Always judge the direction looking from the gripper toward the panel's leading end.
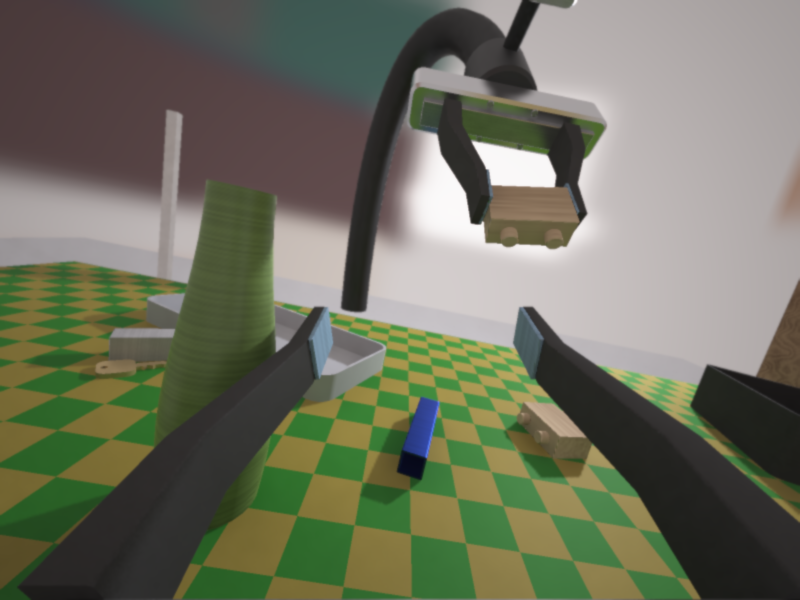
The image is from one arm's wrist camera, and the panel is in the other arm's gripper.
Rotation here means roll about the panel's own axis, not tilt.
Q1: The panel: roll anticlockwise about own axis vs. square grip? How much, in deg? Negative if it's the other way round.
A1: -9
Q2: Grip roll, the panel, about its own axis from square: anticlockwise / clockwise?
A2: Clockwise
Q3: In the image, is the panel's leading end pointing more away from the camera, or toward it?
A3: Toward
